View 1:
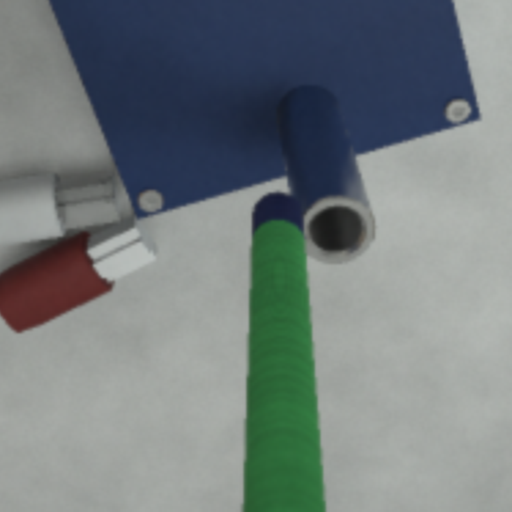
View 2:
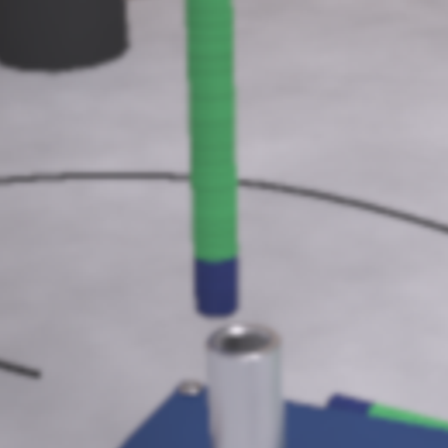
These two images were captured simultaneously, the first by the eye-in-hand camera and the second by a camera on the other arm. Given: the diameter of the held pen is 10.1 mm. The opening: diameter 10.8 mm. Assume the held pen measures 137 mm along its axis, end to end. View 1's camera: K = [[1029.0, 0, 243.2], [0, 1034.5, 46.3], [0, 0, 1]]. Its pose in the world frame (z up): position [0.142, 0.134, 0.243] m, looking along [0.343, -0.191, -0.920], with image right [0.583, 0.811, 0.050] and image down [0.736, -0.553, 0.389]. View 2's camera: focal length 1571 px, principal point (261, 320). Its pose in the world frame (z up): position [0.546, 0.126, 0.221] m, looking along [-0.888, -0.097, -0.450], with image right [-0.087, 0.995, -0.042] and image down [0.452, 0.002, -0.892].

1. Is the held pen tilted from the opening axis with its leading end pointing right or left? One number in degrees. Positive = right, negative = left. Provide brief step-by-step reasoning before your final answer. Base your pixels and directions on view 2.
Leading end at (217, 313)
50 mm back along its center line: (211, 86)
If it were straight, that would be at (203, 94)
The difference has a component of 7.5 px right
At about 4.83 px/mm, that's 7.5 / 4.83 = 1.6 mm
Its tail end leans asin(1.6 / 50) = 2° that way, so its leading end points left
Final answer: -2
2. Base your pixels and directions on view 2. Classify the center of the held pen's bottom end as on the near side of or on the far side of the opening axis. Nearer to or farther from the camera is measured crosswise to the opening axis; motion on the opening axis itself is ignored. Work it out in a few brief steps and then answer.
View 2: leading end at (217, 313), opening at (243, 339)
View 1: leading end at (277, 213), opening at (336, 231)
Let g be the gap along the axis, d the offset away from view 2's camera, and s the offset to the right in view 2
s ≈ -5.2 mm
In view 2 it looks 6.2 mm out along the axis: 0.89 g + 0.46 d = 6.2
In view 1 it looks -6.1 mm out along the axis: 0.56 g - 0.72 d - 0.41 s = -6.1
Solving: g = 0.8 mm, d = 12.0 mm
Final answer: Far side
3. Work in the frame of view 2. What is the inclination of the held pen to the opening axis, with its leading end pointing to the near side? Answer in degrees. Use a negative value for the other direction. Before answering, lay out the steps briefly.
If it were straight, the held pen would be seen about 64° from end-on
It's seen about 71° from end-on
Its tail end leans 71 - 64 = 7° to the far side, so its leading end points to the near side
Final answer: +7
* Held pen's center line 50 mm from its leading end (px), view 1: (280, 354)
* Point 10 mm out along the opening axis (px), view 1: (343, 260)
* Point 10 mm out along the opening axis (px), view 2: (240, 297)
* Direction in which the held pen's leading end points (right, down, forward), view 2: [0.02, 0.95, 0.32]
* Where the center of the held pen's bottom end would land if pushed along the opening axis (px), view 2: (217, 315)
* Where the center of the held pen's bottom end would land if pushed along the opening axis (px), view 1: (277, 211)
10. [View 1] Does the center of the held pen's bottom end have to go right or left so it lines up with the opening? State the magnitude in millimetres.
Right, 10.9 mm
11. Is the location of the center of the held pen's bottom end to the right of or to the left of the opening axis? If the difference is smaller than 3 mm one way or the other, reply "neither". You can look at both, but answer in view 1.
Left
